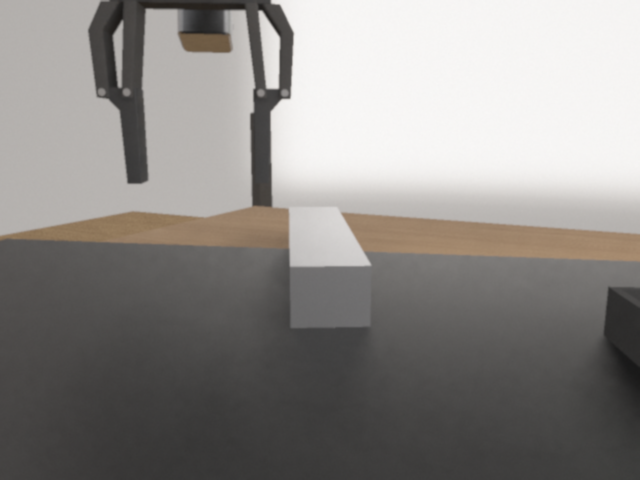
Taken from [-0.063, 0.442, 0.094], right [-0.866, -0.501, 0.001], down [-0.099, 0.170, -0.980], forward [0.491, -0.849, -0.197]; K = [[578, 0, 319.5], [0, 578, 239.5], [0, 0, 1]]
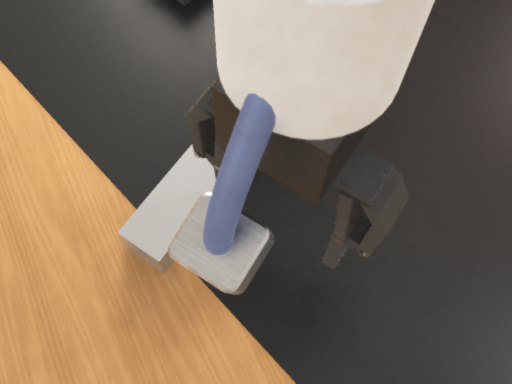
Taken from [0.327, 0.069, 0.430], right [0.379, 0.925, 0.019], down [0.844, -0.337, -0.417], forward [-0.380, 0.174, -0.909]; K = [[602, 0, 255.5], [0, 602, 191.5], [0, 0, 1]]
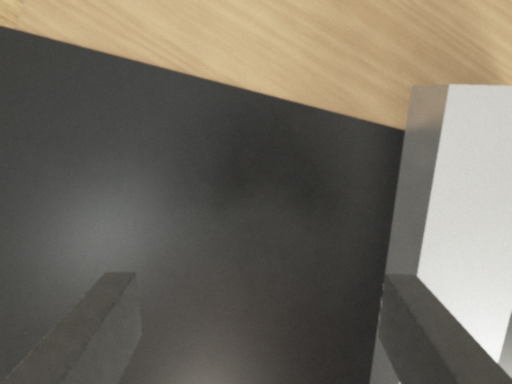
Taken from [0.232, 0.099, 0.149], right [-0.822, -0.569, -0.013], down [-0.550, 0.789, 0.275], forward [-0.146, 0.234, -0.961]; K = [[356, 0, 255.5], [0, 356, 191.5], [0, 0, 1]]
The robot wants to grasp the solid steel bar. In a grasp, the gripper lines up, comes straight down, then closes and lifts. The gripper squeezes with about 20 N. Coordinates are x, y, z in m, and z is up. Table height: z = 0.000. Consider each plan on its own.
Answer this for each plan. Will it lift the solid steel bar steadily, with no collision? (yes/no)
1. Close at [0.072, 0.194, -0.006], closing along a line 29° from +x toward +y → no
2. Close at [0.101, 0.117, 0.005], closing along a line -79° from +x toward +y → no
